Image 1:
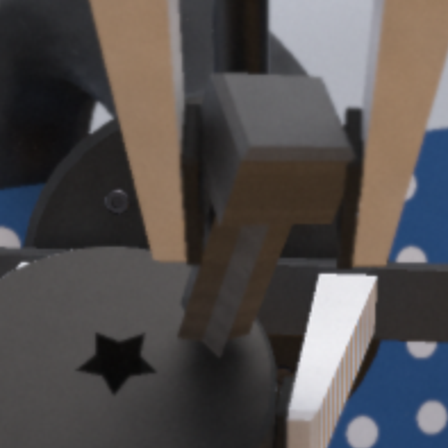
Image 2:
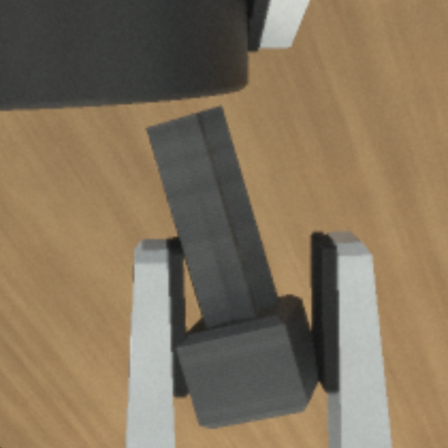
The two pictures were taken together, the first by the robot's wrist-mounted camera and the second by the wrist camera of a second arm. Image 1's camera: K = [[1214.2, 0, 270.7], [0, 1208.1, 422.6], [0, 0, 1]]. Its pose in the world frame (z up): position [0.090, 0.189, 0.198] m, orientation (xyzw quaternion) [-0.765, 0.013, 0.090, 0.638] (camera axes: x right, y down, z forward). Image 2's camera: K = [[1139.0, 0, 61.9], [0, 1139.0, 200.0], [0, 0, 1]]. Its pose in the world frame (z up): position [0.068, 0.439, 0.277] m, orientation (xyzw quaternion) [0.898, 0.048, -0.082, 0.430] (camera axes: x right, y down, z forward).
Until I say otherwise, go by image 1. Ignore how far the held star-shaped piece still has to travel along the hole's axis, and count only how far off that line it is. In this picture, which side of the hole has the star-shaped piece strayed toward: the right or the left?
It has strayed toward the right.
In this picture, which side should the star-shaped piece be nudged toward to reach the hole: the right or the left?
It should be nudged toward the left.
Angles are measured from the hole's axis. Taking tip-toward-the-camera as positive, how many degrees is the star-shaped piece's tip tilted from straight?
3 degrees
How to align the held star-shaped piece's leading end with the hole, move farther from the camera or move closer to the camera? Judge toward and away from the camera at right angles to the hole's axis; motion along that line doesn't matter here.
Closer
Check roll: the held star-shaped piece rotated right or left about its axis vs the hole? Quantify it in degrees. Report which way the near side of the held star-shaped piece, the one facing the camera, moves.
16° right
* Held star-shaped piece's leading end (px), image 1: (210, 326)
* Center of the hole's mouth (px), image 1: (117, 360)
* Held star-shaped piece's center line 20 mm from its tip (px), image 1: (249, 216)
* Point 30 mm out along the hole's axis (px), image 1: (91, 200)
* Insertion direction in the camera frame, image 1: [-0.02, 0.53, 0.85]
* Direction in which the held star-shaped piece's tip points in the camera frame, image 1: [-0.26, 0.57, 0.78]
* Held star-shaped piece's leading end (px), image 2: (180, 117)
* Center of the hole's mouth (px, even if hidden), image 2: (80, 97)
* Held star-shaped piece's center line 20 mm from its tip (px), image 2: (227, 279)
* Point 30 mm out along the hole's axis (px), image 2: (92, 337)
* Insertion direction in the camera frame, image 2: [-0.05, -0.99, -0.15]
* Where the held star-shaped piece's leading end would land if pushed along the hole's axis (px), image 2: (179, 94)
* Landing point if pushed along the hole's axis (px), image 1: (210, 339)
